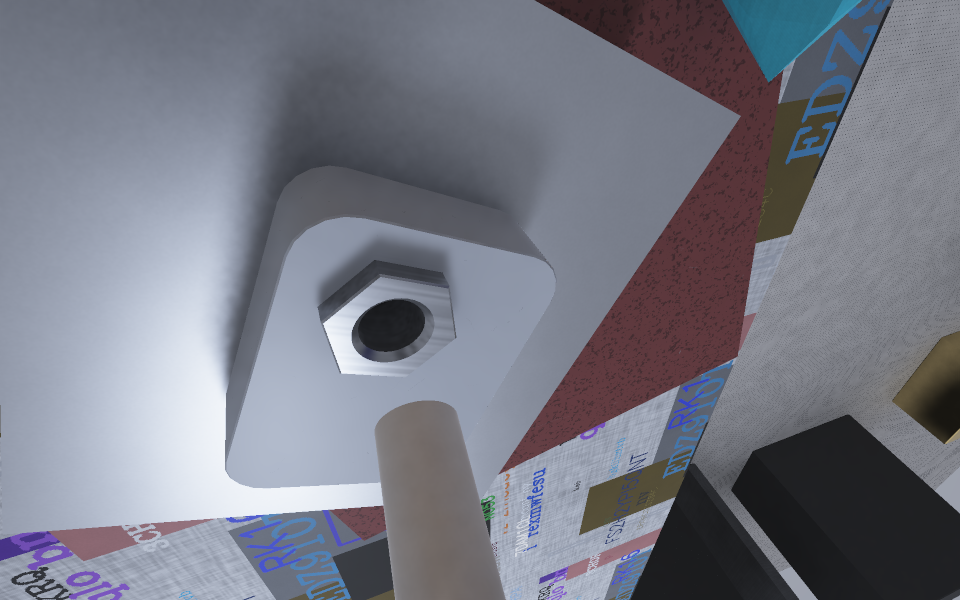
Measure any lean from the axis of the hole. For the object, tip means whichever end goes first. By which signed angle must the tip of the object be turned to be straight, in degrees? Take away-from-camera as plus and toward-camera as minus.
+4°
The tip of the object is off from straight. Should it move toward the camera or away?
away
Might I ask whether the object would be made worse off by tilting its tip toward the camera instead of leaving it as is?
Yes
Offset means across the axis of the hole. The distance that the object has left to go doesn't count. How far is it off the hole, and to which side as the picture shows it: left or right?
1.4 mm to the left
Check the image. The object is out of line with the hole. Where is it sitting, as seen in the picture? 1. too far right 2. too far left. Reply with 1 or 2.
2
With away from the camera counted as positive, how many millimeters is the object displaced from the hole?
-3.8 mm
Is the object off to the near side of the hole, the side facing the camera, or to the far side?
near
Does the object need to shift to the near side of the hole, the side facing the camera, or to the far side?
far
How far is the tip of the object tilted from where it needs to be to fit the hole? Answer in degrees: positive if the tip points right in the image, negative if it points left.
+6°
